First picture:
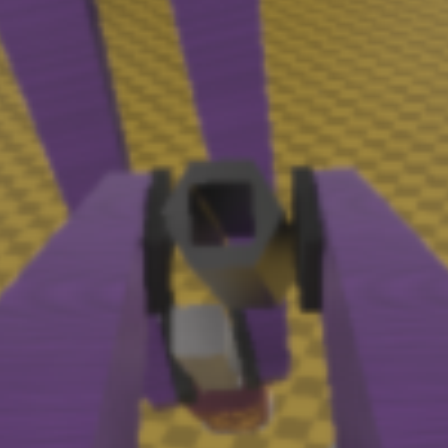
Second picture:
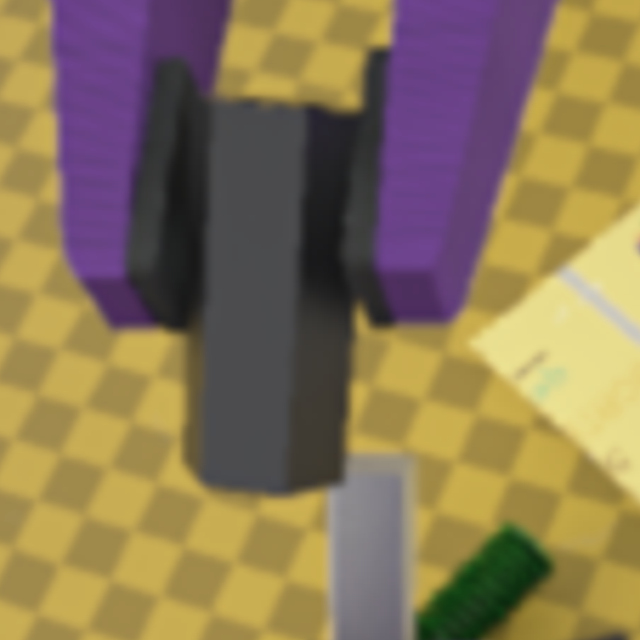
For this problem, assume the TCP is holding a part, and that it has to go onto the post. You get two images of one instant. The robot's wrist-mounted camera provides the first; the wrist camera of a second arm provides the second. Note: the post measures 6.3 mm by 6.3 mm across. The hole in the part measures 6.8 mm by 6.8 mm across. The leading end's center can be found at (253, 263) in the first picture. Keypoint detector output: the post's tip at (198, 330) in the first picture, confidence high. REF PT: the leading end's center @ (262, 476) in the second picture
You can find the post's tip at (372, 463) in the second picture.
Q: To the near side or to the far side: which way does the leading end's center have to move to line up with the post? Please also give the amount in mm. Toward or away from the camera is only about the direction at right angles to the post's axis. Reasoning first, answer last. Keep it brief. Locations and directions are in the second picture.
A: Leading end at (262, 476), post at (372, 463)
Gap along the axis ≈ 0.6 mm
Pushed straight on, it lands at (262, 484)
Its miss has a component of 19.8 px to the near side
Scale that way ≈ 3.24 px/mm
Offset = 19.8 / 3.24 = 6.1 mm
Final answer: 6.1 mm to the far side
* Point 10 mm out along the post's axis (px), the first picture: (190, 317)
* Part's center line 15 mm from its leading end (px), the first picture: (237, 238)
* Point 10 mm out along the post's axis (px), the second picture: (372, 339)
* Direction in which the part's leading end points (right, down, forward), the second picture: [-0.08, 0.92, 0.38]
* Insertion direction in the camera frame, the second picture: [0.00, 0.93, 0.38]
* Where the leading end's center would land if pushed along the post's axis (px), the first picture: (253, 264)
